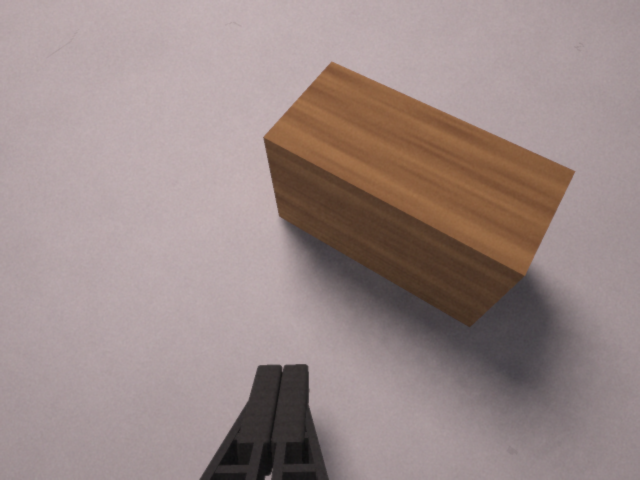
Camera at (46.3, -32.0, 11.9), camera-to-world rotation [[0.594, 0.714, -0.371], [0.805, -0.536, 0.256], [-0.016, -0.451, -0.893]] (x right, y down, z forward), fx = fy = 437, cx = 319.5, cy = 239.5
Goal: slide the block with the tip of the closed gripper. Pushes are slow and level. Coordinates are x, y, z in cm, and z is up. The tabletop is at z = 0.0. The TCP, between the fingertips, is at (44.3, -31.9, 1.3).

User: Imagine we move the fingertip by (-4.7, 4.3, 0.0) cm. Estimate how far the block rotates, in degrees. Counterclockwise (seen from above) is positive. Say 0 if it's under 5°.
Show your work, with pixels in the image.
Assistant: The push goes from (283, 378) to (314, 161).
In the image, it goes mostly up.
The center of mass is at (402, 197). Projected to the push's height, it's at (399, 209).
The push's line passes left of the center of mass.
Pushing up, left of the center of mass, turns it clockwise.
Answer: -29

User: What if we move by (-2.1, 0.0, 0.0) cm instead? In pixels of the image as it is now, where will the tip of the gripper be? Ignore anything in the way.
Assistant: (236, 309)

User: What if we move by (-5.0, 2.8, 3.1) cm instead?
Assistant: (251, 103)

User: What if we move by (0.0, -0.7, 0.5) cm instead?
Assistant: (255, 393)
